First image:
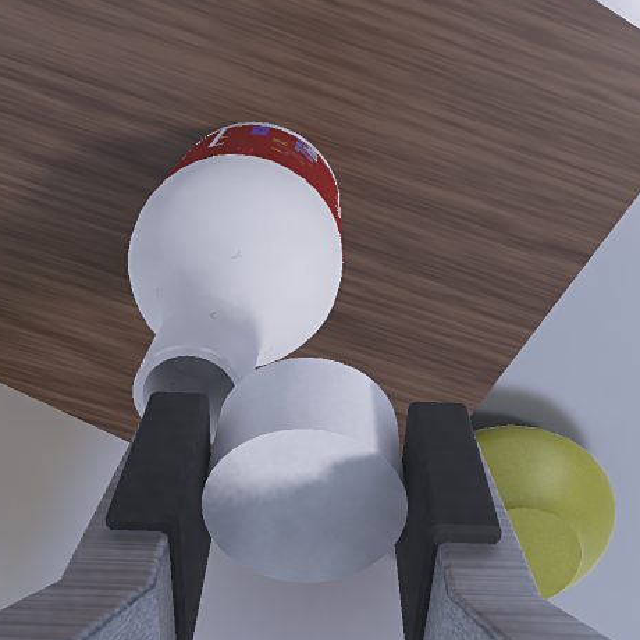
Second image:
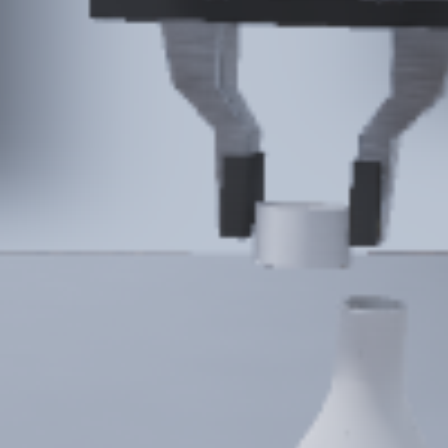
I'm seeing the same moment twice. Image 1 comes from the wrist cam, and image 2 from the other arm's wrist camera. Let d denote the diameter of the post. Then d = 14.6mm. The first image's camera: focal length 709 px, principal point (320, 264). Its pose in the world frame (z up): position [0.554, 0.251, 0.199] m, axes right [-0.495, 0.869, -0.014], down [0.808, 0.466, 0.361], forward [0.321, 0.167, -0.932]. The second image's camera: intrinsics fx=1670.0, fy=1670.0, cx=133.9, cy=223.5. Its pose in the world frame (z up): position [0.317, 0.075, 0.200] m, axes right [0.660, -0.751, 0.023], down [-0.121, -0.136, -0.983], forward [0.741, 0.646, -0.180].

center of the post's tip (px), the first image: (190, 397)
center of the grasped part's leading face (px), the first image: (307, 430)
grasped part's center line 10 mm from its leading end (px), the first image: (305, 494)
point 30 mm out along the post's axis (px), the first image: (125, 585)
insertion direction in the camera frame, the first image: [0.01, -0.36, 0.93]
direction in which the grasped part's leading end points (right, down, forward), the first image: [0.01, -0.44, 0.90]
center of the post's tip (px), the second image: (372, 303)
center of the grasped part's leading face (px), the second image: (301, 263)
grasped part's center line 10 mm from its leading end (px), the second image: (304, 215)
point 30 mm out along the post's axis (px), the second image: (379, 159)
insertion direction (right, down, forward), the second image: [-0.02, 0.98, 0.18]
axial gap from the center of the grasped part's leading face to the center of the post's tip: 7.5 mm
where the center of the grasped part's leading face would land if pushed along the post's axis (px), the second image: (300, 298)
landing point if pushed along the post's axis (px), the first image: (309, 395)
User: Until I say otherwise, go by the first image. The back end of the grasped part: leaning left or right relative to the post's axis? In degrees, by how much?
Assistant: 1 deg right
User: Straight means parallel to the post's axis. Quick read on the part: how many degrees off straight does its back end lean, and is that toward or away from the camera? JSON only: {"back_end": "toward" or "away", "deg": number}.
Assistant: {"back_end": "away", "deg": 5}
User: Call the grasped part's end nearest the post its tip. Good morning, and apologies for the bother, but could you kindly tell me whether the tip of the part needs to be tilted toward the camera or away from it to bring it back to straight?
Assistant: Away
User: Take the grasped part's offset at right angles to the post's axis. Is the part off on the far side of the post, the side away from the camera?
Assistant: No
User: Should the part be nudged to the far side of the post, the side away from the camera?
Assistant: Yes
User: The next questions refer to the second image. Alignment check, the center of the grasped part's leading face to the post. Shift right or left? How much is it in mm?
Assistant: 15.0 mm right
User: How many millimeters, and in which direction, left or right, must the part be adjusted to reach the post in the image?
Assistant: 15.0 mm, right
